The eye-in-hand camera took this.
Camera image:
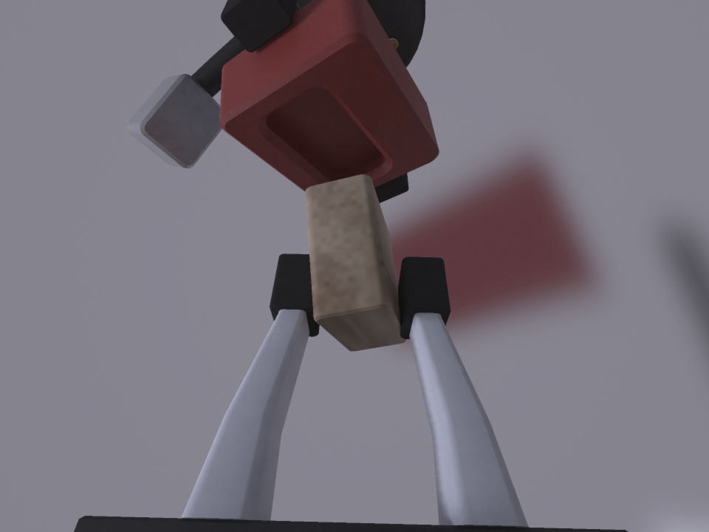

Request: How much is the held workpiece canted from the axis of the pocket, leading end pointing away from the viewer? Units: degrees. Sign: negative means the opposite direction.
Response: 0
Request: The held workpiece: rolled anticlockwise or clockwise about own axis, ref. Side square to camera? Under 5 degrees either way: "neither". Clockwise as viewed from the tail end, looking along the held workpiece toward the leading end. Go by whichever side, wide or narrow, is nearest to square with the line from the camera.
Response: anticlockwise
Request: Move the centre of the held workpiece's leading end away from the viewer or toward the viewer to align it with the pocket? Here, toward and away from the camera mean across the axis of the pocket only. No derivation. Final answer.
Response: toward
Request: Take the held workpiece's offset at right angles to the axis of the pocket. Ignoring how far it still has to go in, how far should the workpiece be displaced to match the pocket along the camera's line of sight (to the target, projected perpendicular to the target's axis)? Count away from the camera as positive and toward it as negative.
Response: -8 mm
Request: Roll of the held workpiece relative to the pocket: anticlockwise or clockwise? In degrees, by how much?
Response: 18 degrees clockwise
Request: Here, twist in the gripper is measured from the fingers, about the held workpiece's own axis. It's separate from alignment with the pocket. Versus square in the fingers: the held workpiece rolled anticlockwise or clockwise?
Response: anticlockwise
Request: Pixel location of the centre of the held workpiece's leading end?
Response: (351, 214)
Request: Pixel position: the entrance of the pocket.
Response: (331, 148)
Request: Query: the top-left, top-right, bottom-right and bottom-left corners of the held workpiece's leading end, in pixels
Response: (305, 187), (367, 172), (388, 235), (339, 245)
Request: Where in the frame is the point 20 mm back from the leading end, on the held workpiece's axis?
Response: (359, 278)
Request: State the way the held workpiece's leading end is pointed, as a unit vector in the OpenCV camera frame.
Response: [-0.11, -0.90, 0.43]
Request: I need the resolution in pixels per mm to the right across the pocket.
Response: 3.5
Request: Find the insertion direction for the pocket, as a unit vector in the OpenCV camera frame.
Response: [-0.11, -0.90, 0.43]
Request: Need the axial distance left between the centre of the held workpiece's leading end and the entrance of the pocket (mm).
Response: 17
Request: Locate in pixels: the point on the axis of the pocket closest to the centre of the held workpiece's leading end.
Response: (336, 199)
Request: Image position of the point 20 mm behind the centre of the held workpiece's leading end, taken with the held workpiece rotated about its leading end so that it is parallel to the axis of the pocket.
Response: (359, 278)
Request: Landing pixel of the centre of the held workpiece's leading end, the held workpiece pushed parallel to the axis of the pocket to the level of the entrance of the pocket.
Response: (345, 165)
